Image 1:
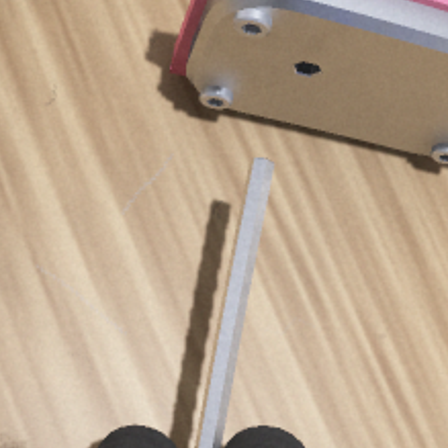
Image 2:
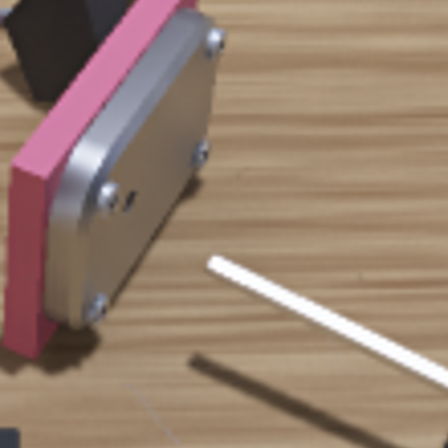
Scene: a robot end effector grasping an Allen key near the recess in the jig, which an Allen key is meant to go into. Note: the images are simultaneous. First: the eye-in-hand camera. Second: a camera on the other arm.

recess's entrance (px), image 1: [306, 69]
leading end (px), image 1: [262, 161]
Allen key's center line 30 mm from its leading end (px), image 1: [218, 387]
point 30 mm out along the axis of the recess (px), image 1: [276, 280]
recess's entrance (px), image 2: [130, 200]
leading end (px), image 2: [210, 264]
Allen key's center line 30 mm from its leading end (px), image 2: [421, 369]
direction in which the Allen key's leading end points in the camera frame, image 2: [-0.84, -0.39, 0.37]
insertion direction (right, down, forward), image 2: [-0.86, -0.32, 0.39]
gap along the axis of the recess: 14 mm
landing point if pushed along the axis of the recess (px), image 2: [118, 226]
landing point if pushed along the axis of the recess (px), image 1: [277, 69]
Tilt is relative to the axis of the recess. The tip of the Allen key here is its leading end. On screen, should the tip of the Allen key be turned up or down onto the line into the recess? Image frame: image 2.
down
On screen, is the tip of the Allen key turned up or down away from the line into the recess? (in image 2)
up
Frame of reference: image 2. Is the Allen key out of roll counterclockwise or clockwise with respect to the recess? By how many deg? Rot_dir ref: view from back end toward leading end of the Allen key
Hard to tell from this view: probably between 5.0° counterclockwise and 36.0° counterclockwise. A closer look or another angle would help.
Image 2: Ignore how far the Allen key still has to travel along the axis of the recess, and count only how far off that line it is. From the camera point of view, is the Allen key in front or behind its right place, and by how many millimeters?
In front, 1 mm
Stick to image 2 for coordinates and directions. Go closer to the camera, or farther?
Farther.
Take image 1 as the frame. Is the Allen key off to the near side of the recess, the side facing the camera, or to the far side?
far
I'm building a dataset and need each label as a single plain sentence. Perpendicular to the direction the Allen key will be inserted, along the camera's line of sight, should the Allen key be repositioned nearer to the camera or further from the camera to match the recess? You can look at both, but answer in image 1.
It should be repositioned nearer to the camera.
